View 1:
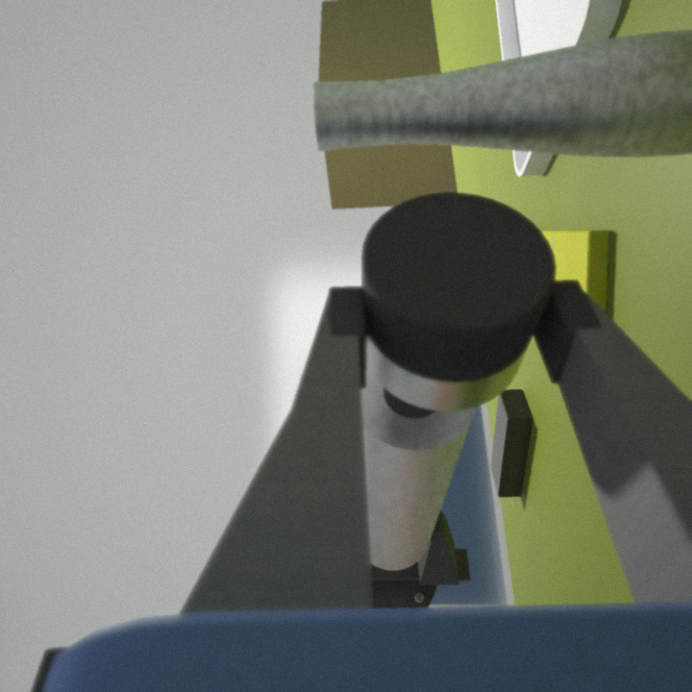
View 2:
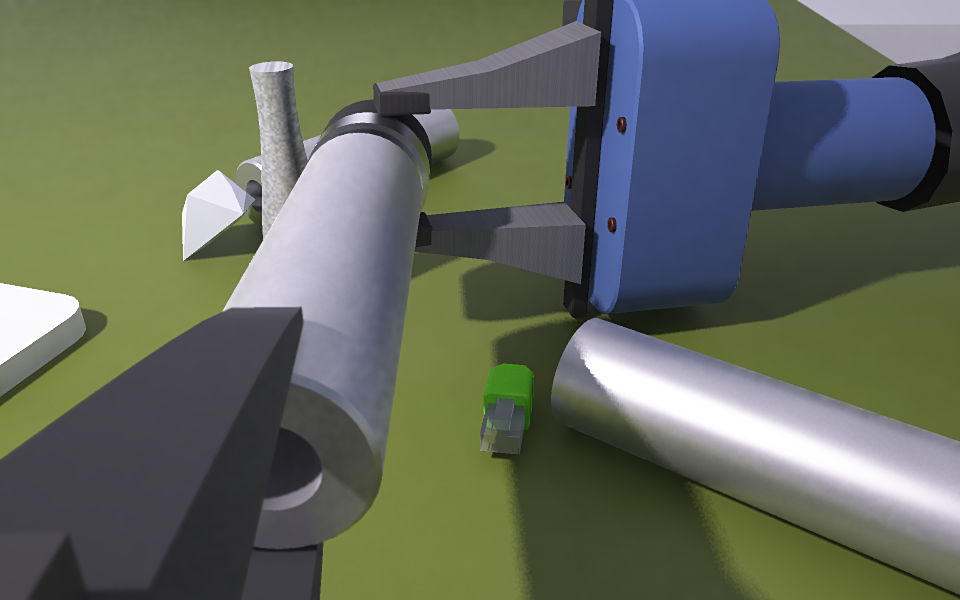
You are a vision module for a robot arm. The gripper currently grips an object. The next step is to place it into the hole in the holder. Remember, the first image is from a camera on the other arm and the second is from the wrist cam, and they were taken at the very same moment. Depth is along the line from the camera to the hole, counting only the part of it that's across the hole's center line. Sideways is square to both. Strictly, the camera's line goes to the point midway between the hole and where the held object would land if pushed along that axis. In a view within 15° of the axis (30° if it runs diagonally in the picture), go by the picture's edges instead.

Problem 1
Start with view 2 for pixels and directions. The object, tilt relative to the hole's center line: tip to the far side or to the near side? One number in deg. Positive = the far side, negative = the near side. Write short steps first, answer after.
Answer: Tip at (362, 191)
50 mm back along its center line: (337, 264)
If it were straight, that would be at (338, 264)
The difference has a component of 0.4 px to the near side
At about 3.87 px/mm, that's 0.4 / 3.87 = 0.1 mm
Its tail end leans asin(0.1 / 50) = 0° that way
Answer: 0

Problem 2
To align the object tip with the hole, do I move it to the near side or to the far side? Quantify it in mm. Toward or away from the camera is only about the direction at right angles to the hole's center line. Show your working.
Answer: View 2: tip at (362, 191), hole at (367, 183)
View 1: tip at (413, 392), hole at (440, 340)
Let g be the gap along the axis, d the offset away from view 2's camera, and s the offset to the right in view 2
s ≈ -0.5 mm
In view 2 it looks 2.6 mm out along the axis: 0.35 g + 0.94 d = 2.6
In view 1 it looks 15.2 mm out along the axis: 0.59 g - 0.47 d + 0.66 s = 15.2
Solving: g = 22.0 mm, d = -5.4 mm
Answer: 5.4 mm to the far side
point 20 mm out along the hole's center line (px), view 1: (432, 383)
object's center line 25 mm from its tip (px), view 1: (406, 433)
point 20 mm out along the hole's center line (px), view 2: (359, 205)
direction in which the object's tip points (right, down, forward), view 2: [-0.02, -0.46, 0.89]
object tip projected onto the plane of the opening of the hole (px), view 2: (370, 167)
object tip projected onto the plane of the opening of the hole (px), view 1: (419, 346)
